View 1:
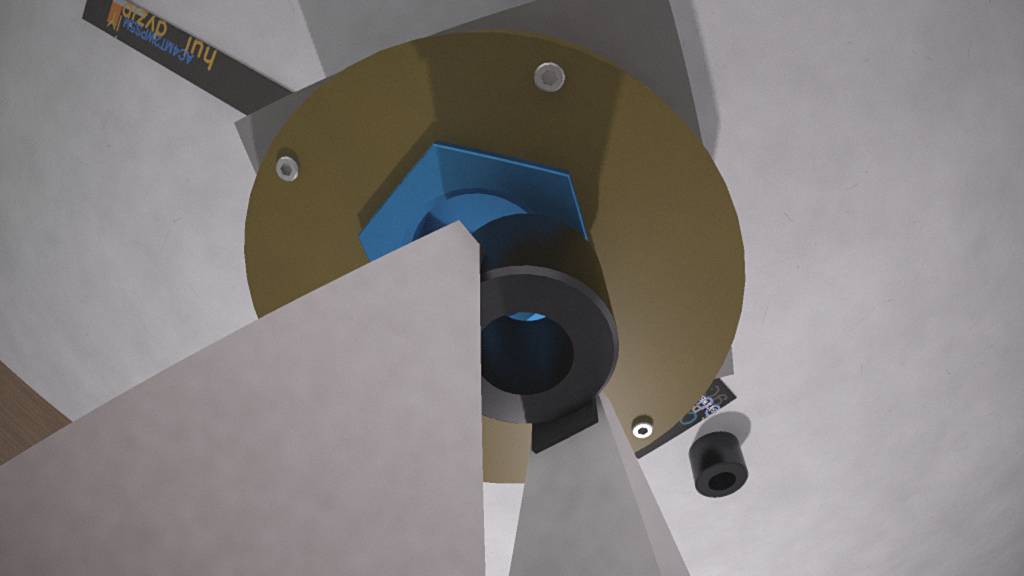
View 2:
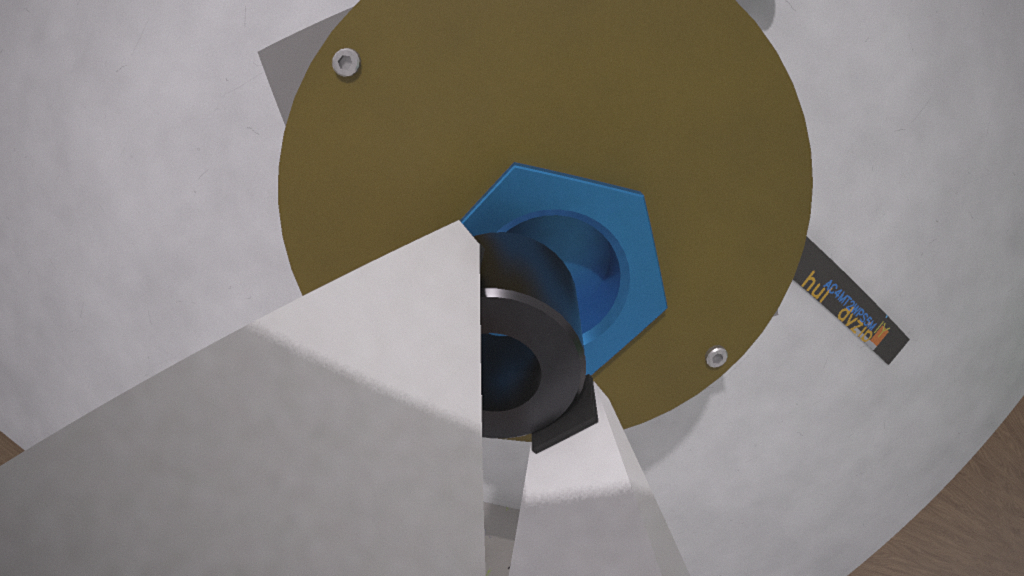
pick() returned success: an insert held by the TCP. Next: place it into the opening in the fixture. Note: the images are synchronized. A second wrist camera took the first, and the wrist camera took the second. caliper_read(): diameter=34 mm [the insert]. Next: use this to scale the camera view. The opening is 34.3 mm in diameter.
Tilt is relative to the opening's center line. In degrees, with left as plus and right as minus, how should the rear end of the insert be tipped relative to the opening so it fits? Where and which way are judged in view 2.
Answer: -3.0°
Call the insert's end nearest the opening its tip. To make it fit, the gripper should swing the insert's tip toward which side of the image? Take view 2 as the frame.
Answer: Left
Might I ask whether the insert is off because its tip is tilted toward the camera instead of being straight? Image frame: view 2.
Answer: Yes
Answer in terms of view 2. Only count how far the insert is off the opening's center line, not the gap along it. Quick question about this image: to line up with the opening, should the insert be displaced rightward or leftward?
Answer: It should be displaced rightward.
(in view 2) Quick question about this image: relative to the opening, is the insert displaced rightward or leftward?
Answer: It's displaced leftward.
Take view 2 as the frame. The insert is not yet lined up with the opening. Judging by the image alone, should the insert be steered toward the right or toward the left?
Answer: Toward the right
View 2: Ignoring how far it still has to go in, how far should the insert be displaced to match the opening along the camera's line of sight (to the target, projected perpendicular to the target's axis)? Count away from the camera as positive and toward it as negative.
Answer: +1.2 mm
